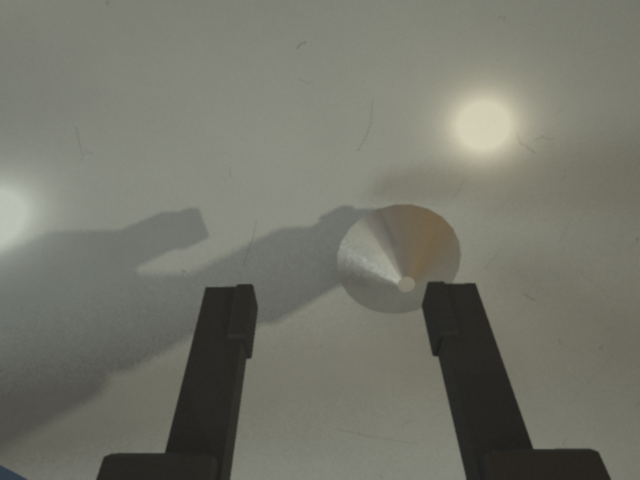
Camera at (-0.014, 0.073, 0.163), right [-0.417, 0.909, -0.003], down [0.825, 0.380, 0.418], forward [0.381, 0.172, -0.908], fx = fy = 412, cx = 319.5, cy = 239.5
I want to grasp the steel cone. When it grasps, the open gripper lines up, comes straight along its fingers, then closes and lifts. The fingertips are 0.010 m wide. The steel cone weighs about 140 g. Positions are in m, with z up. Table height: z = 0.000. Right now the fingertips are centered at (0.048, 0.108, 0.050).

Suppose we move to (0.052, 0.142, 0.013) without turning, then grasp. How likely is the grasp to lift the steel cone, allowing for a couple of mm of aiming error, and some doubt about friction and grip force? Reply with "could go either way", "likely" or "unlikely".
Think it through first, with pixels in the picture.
Open fingertips: (339, 284) and (467, 282)
Their height above the table: 0.013 m
Way in: clear.
The fingers overlap it by 0.006 m from their tips.
They meet a corner or a slope.
That's too steep for friction to hold.
Answer: unlikely
